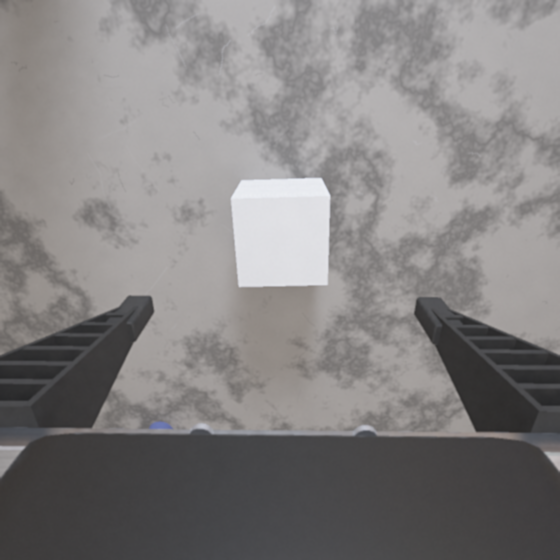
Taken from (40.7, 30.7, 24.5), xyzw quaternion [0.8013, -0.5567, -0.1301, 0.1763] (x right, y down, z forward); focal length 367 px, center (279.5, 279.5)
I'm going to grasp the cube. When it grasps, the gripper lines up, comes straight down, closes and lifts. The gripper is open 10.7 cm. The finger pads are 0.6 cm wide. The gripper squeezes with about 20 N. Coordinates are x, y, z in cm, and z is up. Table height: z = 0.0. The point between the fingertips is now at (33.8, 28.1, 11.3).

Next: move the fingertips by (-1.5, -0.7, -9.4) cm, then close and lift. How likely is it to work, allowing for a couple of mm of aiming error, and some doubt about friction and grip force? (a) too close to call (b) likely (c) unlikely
b

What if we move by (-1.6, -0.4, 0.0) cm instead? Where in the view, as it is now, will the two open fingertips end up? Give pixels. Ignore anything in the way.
(155, 338) and (404, 340)

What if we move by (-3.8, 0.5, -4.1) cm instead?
(154, 321) and (348, 323)

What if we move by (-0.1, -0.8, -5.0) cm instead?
(198, 264) and (397, 265)

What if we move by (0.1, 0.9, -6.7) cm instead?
(176, 241) and (364, 242)
